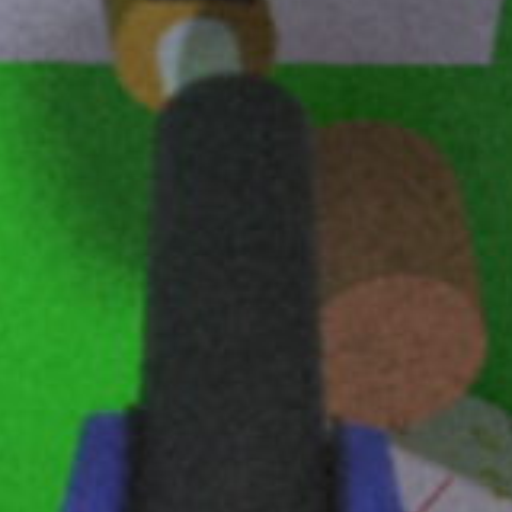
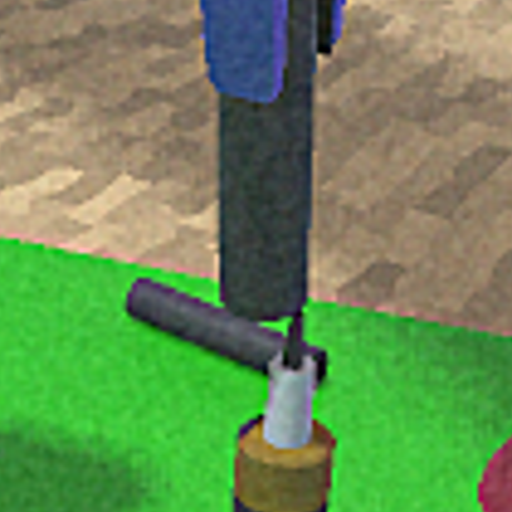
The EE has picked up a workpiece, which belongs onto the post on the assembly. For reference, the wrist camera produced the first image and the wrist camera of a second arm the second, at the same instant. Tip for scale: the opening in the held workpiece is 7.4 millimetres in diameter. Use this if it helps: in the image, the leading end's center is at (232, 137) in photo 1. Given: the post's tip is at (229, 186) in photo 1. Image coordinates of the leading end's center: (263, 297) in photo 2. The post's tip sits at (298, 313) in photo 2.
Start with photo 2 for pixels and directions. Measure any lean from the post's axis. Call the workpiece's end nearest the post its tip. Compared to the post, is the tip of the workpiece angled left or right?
Right.

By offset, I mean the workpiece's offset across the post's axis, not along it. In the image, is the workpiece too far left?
Yes

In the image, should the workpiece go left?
No

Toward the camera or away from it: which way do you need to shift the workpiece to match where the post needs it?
Toward

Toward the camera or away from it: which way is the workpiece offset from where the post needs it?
Away

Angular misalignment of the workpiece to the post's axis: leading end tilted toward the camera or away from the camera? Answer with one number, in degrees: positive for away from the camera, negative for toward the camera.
8

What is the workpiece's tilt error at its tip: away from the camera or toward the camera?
The tip is off by 8° away from the camera.
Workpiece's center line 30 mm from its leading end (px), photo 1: (231, 415)
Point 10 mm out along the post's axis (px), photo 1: (249, 271)
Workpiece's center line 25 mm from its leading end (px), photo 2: (265, 123)
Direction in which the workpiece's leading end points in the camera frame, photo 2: [-0.02, 0.86, 0.51]
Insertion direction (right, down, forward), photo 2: [-0.08, 0.91, 0.40]
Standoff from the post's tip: 0.9 mm
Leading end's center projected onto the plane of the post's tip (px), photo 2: (263, 303)
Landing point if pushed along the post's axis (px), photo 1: (230, 130)
